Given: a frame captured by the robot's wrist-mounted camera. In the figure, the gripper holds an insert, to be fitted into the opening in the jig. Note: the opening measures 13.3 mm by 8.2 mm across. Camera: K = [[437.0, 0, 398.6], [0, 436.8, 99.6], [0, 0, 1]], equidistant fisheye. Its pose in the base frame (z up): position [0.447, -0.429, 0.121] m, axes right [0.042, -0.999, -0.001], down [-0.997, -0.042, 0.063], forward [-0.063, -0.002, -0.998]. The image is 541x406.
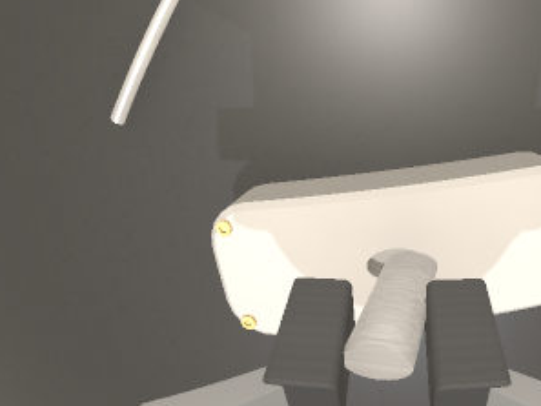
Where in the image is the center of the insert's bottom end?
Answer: (411, 264)

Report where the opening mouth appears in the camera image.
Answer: (395, 264)

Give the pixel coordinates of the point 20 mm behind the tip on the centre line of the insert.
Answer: (394, 312)

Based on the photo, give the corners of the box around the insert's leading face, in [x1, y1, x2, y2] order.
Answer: [386, 251, 437, 277]

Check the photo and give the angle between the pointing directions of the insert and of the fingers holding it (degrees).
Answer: 14

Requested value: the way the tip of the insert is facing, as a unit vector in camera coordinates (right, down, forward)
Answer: [0.18, -0.11, 0.98]

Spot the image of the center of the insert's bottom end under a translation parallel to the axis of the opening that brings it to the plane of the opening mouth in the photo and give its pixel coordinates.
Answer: (411, 260)

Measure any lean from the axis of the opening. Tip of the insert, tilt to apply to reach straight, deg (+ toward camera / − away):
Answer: -3°

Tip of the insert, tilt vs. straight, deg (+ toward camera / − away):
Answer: 3°

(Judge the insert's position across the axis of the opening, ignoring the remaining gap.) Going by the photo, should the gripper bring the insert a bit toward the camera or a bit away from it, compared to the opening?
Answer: A bit away from the camera, 1.0 mm.

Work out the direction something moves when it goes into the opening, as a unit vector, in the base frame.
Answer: [0.00, 0.00, -1.00]

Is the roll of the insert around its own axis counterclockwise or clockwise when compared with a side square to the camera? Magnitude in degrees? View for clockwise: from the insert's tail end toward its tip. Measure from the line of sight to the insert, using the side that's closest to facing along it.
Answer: 16° counterclockwise

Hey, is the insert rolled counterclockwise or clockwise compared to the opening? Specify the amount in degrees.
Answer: 8° clockwise

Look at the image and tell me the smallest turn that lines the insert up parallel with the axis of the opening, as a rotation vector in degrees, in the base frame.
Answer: [10, 3, 0]

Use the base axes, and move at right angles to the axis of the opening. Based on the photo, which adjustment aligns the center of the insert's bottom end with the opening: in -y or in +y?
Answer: +y
